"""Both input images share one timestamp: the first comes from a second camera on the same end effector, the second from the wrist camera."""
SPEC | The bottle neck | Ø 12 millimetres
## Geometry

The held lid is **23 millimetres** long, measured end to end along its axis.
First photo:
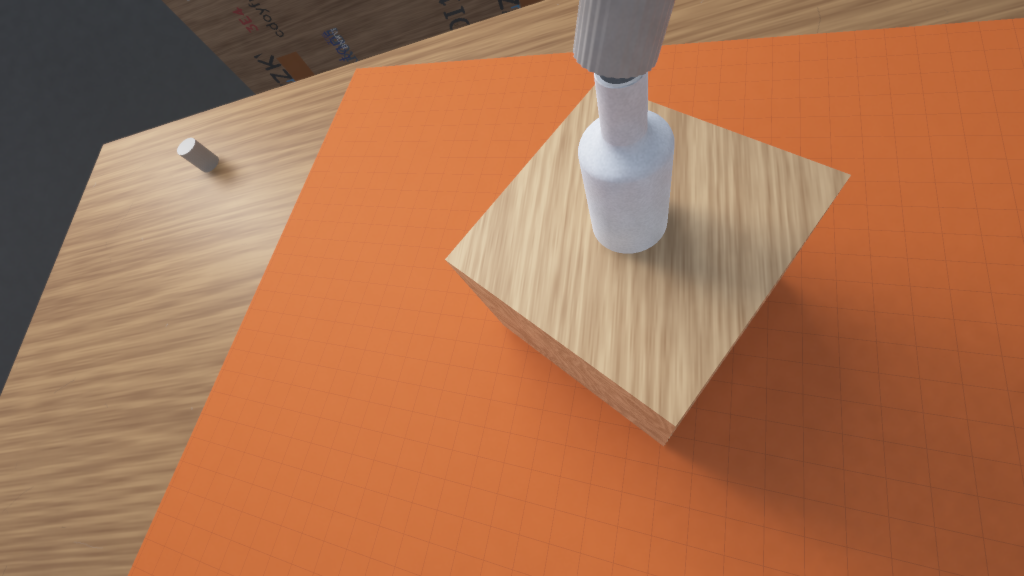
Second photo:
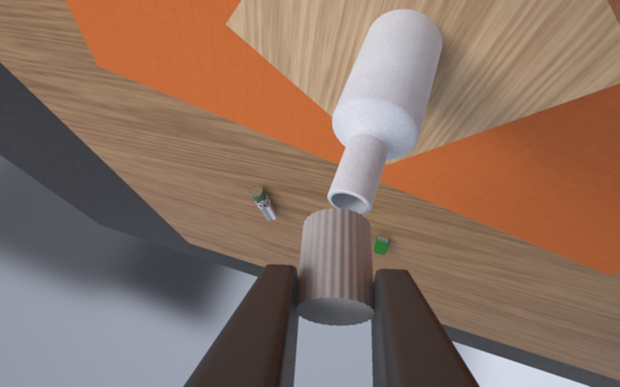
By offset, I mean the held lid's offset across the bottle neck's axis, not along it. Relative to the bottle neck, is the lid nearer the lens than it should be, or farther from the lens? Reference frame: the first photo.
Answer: Nearer
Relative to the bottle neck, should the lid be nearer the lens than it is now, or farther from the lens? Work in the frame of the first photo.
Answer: Farther
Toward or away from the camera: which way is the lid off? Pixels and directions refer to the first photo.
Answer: Toward the camera
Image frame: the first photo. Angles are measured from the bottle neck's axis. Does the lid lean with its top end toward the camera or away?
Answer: away
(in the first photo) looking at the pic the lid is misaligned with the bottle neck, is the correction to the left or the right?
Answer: to the right
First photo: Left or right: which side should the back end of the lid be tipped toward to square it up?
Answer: Left
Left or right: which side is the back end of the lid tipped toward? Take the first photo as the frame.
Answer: Right
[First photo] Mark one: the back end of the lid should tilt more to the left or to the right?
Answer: left
